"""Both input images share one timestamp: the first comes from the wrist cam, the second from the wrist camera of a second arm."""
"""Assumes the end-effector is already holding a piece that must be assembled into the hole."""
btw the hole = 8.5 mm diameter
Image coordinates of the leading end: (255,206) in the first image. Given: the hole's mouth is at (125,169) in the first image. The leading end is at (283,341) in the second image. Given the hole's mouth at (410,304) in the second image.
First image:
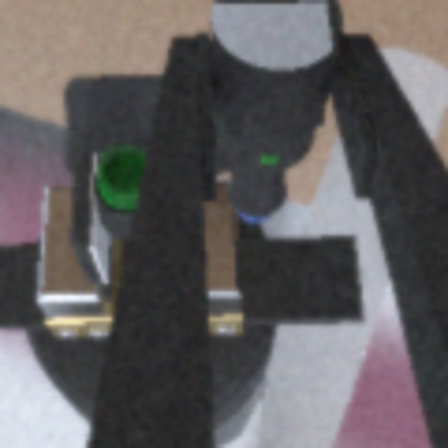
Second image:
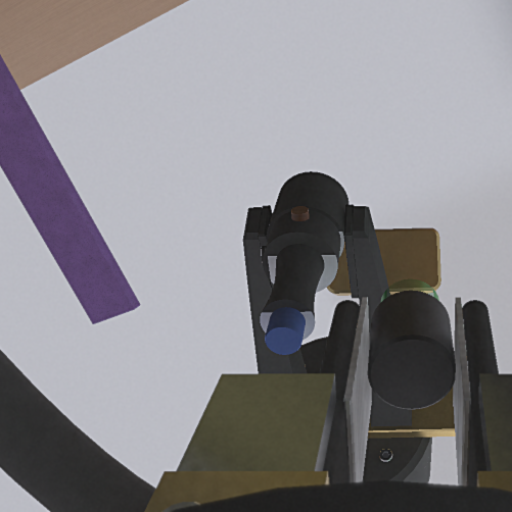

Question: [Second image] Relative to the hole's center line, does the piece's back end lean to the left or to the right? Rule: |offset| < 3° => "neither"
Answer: neither
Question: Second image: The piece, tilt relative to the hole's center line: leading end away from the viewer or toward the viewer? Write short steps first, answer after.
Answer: Leading end at (283,341)
50 mm back along its center line: (310,219)
If it were straight, that would be at (312,242)
The difference has a component of 22.6 px toward the viewer
At about 3.47 px/mm, that's 22.6 / 3.47 = 6.5 mm
Its back end leans asin(6.5 / 50) = 7° that way, so its leading end points away from the viewer
Final answer: away
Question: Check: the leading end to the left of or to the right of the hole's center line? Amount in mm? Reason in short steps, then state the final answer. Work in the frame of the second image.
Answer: Leading end at (283,341), hole at (410,304)
Gap along the axis ≈ 1.4 mm
Pushed straight in, it lands at (282,344)
Its miss has a component of 121.1 px to the left
Scale that way ≈ 5.09 px/mm
Offset = 121.1 / 5.09 = 23.8 mm
Final answer: 23.8 mm left
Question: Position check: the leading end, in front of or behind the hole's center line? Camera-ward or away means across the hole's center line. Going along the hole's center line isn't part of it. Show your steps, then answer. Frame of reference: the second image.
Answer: Leading end at (283,341), hole at (410,304)
Gap along the axis ≈ 1.4 mm
Pushed straight in, it lands at (282,344)
Its miss has a component of 55.9 px away from the viewer
Scale that way ≈ 4.39 px/mm
Offset = 55.9 / 4.39 = 12.7 mm
Final answer: behind
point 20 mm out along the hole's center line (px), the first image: (119,128)
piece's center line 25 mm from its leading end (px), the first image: (263,138)
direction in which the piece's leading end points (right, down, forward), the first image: [0.01, 0.62, 0.78]
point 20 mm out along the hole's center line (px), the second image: (408,261)
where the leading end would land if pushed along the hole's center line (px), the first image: (254,208)
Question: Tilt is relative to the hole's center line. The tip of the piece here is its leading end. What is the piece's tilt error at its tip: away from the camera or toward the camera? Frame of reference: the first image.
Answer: The tip is off by 8° toward the camera.
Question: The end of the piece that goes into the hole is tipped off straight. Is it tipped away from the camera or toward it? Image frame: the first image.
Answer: toward
